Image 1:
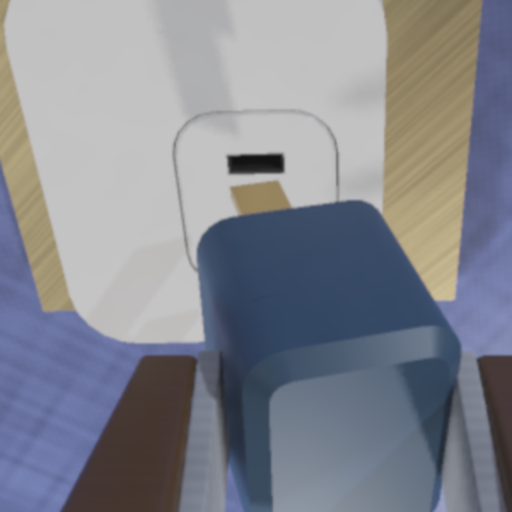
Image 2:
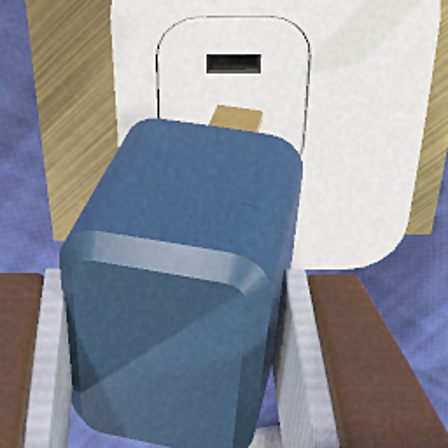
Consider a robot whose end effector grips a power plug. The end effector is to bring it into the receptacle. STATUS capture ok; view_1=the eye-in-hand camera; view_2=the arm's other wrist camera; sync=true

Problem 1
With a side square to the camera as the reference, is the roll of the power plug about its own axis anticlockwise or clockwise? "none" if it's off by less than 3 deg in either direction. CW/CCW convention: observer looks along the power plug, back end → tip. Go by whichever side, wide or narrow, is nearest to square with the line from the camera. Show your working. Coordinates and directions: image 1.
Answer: Across its tip, its midline runs from (232, 233) to (278, 227)
Square to the camera, that would run from (233, 240) to (277, 220)
So it's rolled about 18° clockwise
Answer: clockwise

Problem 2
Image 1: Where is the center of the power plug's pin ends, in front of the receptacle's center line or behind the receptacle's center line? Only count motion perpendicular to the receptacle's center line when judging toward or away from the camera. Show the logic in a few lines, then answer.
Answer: Image 1: tip at (255, 230), receptacle at (259, 205)
Image 2: tip at (238, 150), receptacle at (233, 101)
Let g be the gap along the axis, d the offset away from image 1's camera, and s the offset to the right in image 1
s ≈ -0.2 mm
In image 1 it looks 3.2 mm out along the axis: 0.5 g + 0.86 d = 3.2
In image 2 it looks 6.9 mm out along the axis: 0.48 g - 0.84 d - 0.26 s = 6.9
Solving: g = 10.3 mm, d = -2.3 mm
Answer: in front

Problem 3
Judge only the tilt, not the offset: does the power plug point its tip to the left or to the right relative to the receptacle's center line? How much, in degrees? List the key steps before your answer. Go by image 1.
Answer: Tip at (255, 230)
30 mm back along its center line: (317, 373)
If it were straight, that would be at (244, 379)
The difference has a component of 72.1 px to the right
At about 9.17 px/mm, that's 72.1 / 9.17 = 7.9 mm
Its back end leans asin(7.9 / 30) = 15° that way, so its tip points to the left
Answer: left, 15 deg
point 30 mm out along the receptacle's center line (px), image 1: (250, 337)
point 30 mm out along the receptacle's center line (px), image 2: (252, 218)
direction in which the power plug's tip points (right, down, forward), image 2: [0.26, -0.67, 0.69]
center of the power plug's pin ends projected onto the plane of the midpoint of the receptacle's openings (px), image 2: (232, 115)
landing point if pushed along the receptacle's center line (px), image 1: (258, 190)
